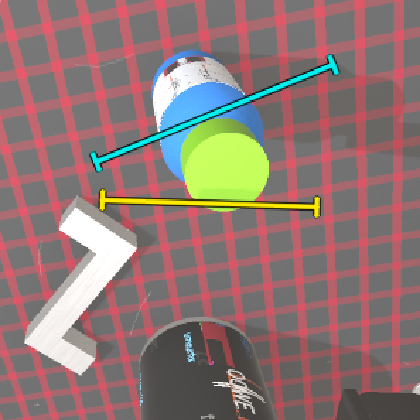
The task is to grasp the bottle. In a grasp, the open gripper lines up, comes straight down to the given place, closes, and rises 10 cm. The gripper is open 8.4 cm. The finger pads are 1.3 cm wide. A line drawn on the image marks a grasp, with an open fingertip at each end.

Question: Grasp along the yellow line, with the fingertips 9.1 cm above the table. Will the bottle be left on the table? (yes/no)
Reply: yes
